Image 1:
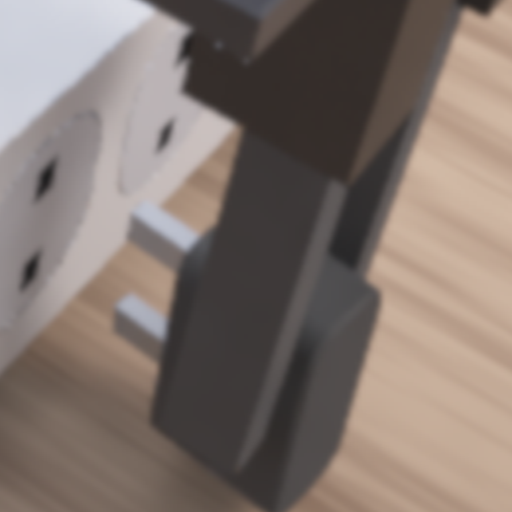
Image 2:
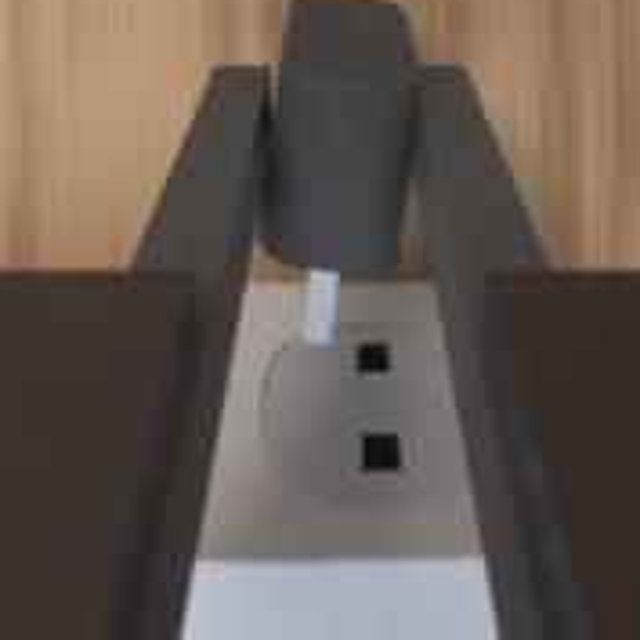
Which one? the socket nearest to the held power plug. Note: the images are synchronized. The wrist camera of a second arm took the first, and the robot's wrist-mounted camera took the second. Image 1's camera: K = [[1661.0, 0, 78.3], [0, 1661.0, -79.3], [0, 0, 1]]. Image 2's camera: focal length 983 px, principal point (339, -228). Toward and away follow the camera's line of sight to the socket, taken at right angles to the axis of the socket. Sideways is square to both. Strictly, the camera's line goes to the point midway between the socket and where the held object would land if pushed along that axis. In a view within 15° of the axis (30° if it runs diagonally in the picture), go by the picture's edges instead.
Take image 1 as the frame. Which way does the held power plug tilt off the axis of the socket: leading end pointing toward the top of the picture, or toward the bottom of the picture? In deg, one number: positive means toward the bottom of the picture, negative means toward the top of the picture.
-3

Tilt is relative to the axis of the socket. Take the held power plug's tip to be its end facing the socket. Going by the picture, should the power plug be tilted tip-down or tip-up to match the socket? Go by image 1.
tip-down

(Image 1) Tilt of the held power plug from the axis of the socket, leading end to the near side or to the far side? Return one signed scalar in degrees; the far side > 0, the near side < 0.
+7

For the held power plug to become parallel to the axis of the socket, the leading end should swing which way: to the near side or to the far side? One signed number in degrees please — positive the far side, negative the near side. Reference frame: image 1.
-7

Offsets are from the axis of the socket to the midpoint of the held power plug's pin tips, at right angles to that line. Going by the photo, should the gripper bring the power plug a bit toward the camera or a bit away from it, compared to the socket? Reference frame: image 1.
A bit toward the camera, 11.4 mm.
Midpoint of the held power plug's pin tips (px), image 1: (126, 265)
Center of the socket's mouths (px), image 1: (38, 226)
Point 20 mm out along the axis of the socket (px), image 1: (139, 289)
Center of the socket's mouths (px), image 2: (376, 401)
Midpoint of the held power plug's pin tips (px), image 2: (317, 288)
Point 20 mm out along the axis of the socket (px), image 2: (376, 267)
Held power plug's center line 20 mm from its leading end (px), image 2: (333, 164)
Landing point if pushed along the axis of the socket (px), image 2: (317, 371)
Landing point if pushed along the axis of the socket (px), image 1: (63, 226)

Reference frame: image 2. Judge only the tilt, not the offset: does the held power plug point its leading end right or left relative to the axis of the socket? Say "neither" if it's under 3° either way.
Left

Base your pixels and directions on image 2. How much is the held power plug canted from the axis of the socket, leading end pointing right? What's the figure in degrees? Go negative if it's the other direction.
-7
